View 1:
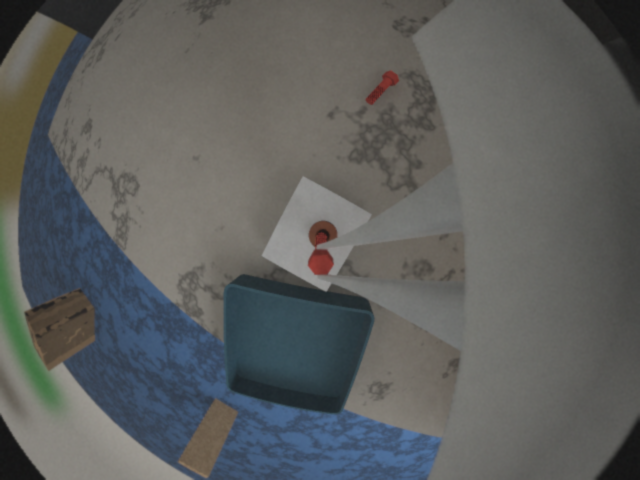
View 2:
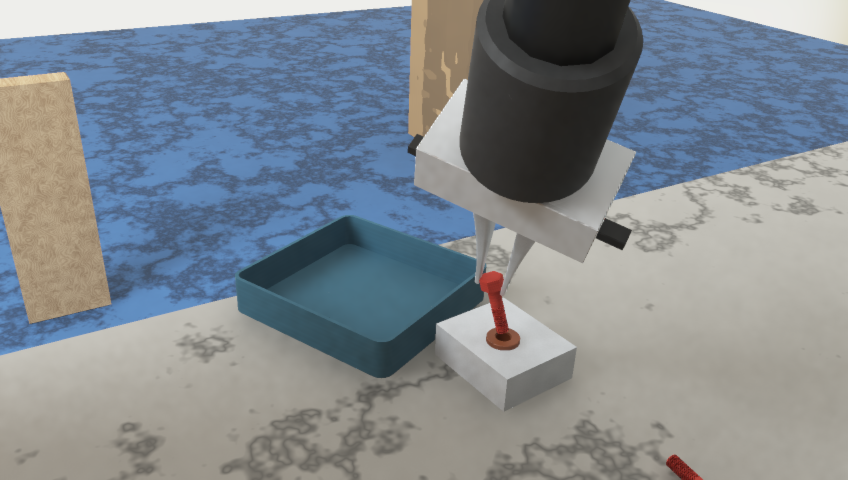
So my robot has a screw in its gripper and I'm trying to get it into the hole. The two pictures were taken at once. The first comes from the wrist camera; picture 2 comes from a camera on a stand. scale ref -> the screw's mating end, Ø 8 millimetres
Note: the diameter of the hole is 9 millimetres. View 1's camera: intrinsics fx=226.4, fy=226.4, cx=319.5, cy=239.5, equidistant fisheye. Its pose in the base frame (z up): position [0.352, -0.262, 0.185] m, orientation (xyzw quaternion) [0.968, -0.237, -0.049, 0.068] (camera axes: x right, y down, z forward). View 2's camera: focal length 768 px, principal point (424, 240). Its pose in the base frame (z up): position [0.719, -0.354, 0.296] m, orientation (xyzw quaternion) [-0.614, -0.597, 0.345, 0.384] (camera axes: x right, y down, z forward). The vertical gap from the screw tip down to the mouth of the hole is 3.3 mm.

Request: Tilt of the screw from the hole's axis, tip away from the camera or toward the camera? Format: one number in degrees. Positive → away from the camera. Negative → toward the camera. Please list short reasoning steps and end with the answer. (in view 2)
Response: If it were straight, the screw would be seen about 56° from end-on
It's seen about 59° from end-on
Its tail end leans 59 - 56 = 3° away from the camera, so its tip points toward the camera
So: -3

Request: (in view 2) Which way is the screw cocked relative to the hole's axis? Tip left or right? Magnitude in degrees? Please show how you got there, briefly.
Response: Tip at (502, 330)
30 mm back along its center line: (493, 287)
If it were straight, that would be at (506, 288)
The difference has a component of 13.7 px left
At about 1.69 px/mm, that's 13.7 / 1.69 = 8.1 mm
Its tail end leans asin(8.1 / 30) = 16° that way, so its tip points right
So: 16° right

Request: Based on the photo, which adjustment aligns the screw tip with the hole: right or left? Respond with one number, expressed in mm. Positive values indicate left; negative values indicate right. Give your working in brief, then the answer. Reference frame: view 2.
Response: Tip at (502, 330), hole at (503, 336)
Gap along the axis ≈ 3.3 mm
Pushed straight in, it lands at (502, 335)
Its miss has a component of 1.2 px left
Scale that way ≈ 1.65 px/mm
Offset = 1.2 / 1.65 = 0.7 mm
So: -0.7
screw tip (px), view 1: (321, 237)
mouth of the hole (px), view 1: (323, 235)
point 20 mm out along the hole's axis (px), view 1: (321, 239)
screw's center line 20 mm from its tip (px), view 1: (321, 250)
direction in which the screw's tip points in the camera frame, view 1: [0.02, -0.41, 0.91]
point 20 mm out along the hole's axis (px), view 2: (506, 308)
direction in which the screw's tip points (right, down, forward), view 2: [0.23, 0.89, 0.39]
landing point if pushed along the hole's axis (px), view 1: (321, 237)

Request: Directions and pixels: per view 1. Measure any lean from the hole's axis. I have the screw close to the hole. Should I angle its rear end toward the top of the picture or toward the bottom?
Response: Top

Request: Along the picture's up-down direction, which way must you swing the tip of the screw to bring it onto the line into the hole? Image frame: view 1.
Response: Downward
